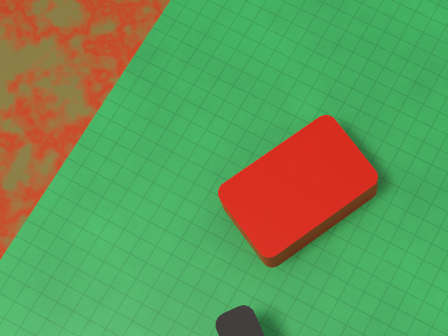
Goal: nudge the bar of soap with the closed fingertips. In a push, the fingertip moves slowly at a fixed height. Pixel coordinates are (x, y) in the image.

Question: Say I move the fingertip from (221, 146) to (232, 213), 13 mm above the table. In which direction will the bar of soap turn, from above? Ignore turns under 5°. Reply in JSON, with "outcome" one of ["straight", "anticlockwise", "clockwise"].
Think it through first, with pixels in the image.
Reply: In the image, it goes mostly down.
The center of mass is at (299, 190).
The push's line passes left of the center of mass.
Pushing down, left of the center of mass, turns it counterclockwise.
Answer: {"outcome": "anticlockwise"}
